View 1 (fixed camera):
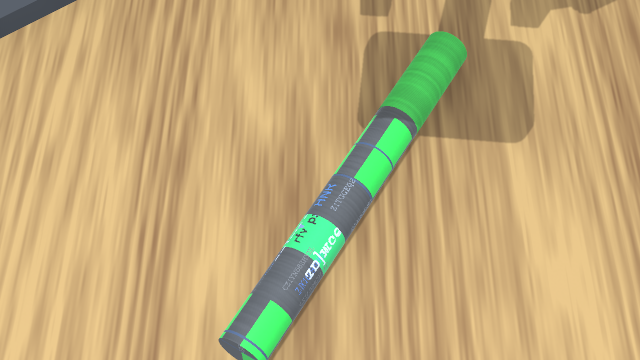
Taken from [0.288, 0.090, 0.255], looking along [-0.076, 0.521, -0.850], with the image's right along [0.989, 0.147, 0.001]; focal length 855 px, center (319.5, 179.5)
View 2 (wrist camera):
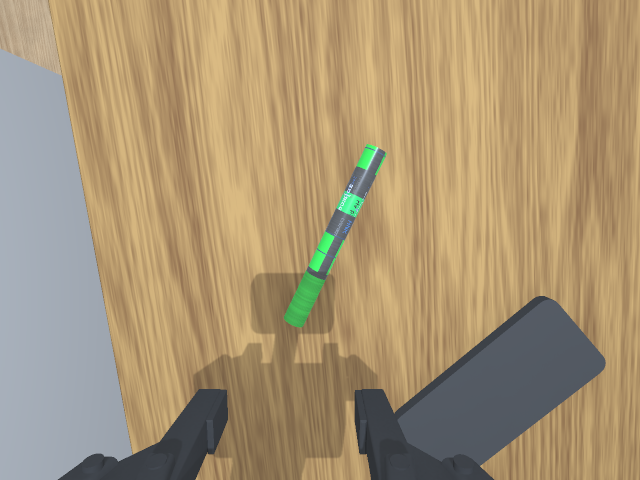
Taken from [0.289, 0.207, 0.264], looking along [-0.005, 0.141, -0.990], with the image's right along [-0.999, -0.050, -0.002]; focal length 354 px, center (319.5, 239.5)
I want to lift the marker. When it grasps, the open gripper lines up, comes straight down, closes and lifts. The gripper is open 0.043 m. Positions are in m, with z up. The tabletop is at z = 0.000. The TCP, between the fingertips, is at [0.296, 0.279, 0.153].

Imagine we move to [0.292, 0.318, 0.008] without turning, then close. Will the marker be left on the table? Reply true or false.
true

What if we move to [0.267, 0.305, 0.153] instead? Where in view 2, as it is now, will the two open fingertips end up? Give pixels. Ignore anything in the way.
[307, 475] and [430, 476]

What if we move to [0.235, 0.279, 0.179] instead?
[430, 475] and [592, 475]

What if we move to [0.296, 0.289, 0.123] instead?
[245, 384] and [346, 384]

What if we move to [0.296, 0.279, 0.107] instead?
[253, 345] and [345, 345]
